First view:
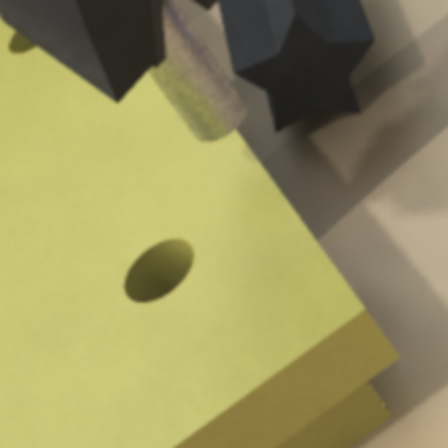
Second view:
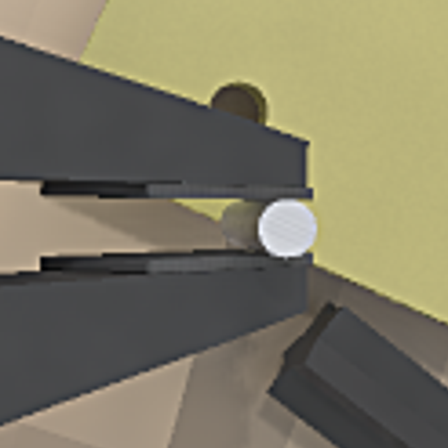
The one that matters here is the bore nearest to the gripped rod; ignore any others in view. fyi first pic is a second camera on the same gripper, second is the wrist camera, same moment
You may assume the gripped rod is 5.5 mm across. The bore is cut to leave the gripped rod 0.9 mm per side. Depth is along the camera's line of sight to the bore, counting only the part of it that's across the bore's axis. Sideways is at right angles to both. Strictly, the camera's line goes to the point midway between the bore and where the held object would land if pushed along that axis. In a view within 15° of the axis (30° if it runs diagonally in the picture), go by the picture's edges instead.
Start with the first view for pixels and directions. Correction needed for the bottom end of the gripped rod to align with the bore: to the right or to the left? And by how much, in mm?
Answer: 12.6 mm left
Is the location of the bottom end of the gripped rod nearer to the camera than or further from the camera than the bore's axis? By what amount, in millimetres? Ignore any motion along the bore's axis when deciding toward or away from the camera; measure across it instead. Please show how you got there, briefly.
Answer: Tip at [219, 119], bore at [158, 270]
Gap along the axis ≈ 5.9 mm
Pushed straight in, it lands at [250, 162]
Its miss has a component of 28.6 px further from the camera
Scale that way ≈ 6.43 px/mm
Offset = 28.6 / 6.43 = 4.4 mm
Final answer: 4.4 mm further
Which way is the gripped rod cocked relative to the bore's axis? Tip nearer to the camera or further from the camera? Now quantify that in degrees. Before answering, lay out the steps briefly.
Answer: If it were straight, the gripped rod would be seen about 57° from end-on
It's seen about 55° from end-on
Its tail end leans 57 - 55 = 2° nearer to the camera, so its tip points further from the camera
Final answer: 2° further
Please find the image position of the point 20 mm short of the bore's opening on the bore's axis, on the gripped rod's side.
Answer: [32, 119]
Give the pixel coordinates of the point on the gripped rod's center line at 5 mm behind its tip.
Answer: [192, 81]
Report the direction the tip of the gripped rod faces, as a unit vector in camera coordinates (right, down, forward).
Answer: [0.47, 0.68, 0.56]
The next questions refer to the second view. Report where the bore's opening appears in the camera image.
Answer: [238, 111]
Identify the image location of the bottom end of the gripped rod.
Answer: [243, 222]
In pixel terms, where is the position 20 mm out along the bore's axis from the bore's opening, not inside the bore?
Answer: [266, 101]
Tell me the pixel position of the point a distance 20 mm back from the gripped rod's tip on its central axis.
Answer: [266, 225]
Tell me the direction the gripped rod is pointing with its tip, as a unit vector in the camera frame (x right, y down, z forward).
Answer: [-0.11, 0.00, 0.99]
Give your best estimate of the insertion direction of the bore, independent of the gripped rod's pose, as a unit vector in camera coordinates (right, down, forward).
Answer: [-0.15, 0.00, 0.99]
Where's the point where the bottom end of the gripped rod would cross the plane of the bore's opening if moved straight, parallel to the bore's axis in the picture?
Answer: [236, 222]
